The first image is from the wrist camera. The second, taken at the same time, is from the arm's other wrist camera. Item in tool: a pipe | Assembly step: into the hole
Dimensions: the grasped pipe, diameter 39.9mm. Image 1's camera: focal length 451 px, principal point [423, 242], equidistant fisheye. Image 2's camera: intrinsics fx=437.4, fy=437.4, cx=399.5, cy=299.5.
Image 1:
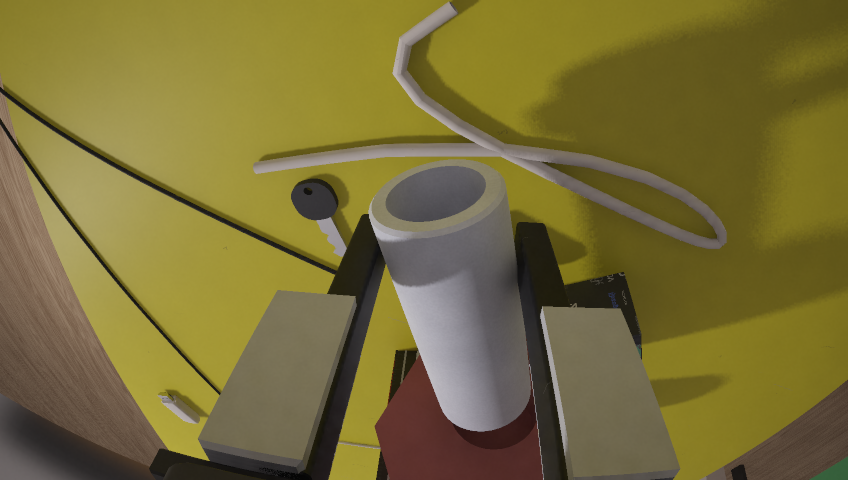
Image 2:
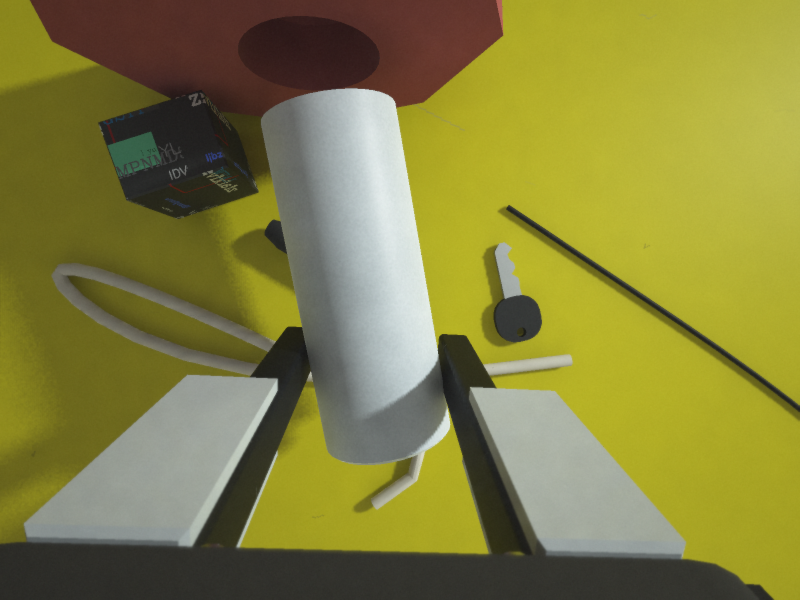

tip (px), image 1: [484, 391]
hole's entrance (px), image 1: [494, 409]
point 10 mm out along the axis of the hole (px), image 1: [494, 399]
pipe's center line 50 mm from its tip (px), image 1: [465, 313]
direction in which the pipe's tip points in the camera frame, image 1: [0.23, 0.78, 0.58]
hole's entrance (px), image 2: [311, 59]
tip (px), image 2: [329, 116]
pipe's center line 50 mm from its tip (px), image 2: [360, 281]
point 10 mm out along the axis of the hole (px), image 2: [312, 93]
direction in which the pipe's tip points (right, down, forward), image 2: [-0.17, -0.98, -0.10]
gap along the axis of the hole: 16.9 mm
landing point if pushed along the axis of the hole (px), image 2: [326, 59]
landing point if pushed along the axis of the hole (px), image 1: [484, 408]
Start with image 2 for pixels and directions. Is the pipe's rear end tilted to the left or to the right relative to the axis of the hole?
right
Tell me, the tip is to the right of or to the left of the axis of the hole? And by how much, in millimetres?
right, 4.6 mm
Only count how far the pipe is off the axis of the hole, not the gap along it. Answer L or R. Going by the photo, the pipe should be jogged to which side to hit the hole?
L
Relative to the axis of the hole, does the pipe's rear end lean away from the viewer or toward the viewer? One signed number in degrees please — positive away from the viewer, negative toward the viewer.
3
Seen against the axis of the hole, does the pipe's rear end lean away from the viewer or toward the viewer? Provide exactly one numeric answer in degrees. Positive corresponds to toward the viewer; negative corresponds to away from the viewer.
-3
